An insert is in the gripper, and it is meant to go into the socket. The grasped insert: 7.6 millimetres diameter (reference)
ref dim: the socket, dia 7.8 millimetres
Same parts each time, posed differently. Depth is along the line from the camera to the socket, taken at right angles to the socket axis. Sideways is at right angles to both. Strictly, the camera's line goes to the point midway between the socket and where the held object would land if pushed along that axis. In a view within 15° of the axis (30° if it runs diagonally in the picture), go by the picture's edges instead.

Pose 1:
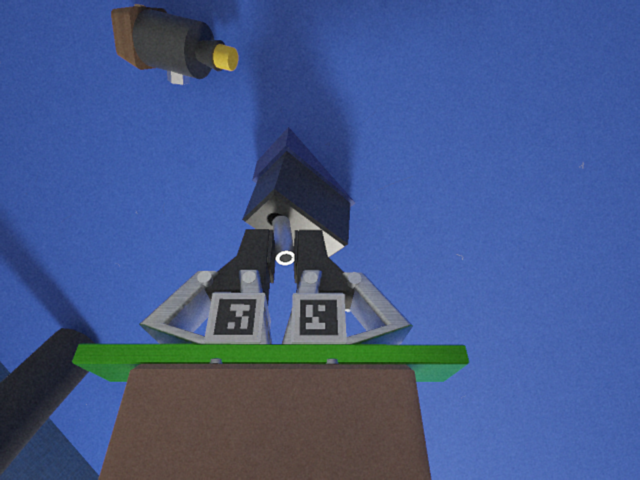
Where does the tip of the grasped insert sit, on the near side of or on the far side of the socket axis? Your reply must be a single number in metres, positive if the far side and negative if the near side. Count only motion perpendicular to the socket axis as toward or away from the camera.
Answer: -0.001
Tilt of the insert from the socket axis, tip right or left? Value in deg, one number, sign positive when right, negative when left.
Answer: -14
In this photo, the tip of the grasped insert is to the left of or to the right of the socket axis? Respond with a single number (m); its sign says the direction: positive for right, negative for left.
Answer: +0.003

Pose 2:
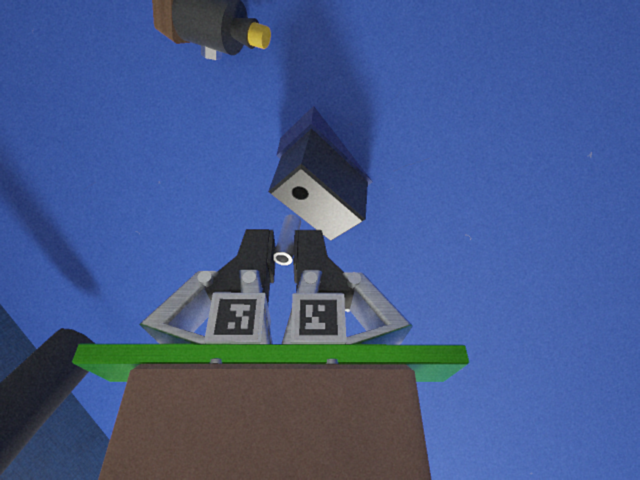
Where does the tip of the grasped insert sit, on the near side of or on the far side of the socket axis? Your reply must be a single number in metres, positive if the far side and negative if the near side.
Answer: 0.000
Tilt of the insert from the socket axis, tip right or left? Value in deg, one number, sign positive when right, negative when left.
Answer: 0
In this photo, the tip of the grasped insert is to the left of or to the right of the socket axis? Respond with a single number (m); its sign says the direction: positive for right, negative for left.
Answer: 0.000

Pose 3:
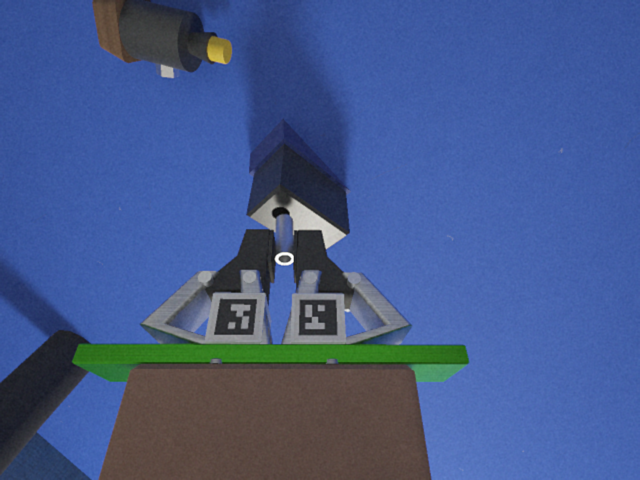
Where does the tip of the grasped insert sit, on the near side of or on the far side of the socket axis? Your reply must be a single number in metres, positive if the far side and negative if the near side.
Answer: -0.002
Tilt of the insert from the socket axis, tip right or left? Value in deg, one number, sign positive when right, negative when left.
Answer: -4
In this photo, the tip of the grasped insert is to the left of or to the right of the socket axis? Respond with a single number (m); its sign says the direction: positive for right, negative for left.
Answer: +0.002

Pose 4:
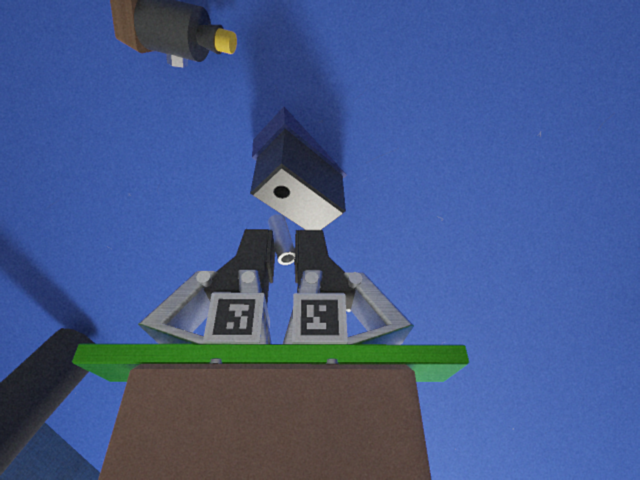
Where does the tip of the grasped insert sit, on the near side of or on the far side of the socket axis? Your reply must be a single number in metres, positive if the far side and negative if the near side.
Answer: -0.004
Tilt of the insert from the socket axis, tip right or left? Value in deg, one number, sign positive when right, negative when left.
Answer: -15
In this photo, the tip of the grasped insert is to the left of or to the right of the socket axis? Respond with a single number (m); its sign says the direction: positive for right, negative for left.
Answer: -0.001

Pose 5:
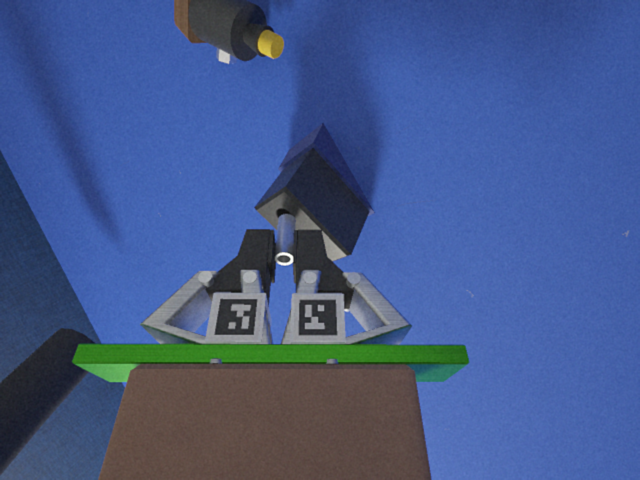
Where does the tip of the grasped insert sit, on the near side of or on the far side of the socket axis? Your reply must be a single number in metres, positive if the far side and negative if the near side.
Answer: -0.002
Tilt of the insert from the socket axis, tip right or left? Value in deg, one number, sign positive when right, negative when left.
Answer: -19
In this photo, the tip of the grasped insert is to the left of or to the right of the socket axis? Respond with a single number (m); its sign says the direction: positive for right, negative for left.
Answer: +0.002

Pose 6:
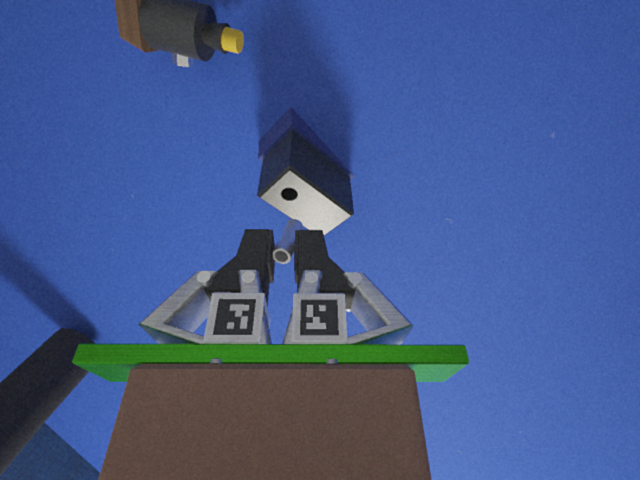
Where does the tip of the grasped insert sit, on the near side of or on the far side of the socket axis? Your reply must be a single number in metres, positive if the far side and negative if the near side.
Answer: 0.000
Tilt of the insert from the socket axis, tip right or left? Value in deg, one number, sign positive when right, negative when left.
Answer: +13
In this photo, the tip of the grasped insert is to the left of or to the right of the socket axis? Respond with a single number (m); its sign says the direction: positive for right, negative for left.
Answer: +0.004

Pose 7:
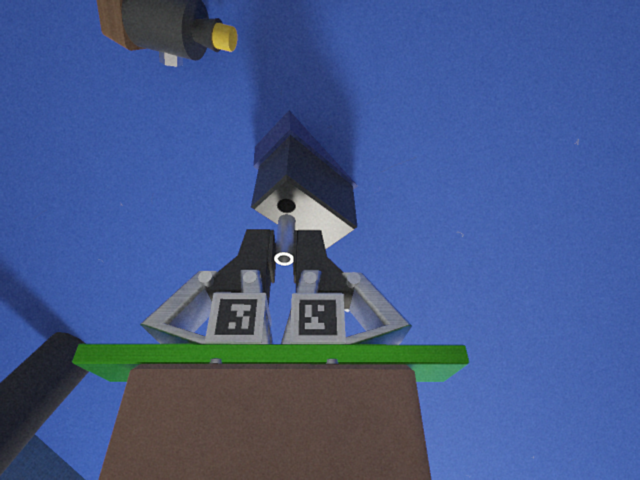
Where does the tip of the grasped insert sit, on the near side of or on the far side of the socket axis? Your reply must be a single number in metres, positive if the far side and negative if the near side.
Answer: +0.004
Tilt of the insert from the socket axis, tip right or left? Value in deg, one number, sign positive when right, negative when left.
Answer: -1
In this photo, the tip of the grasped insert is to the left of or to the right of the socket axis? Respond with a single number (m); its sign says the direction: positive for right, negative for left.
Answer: +0.001

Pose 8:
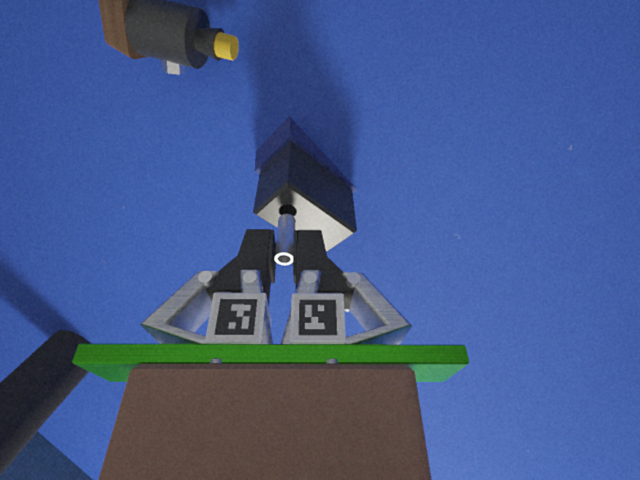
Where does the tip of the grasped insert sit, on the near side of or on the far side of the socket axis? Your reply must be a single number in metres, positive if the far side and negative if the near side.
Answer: 0.000
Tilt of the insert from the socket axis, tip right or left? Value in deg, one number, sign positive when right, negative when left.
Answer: 0
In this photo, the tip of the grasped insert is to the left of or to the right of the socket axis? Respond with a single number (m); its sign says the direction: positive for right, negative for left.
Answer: 0.000
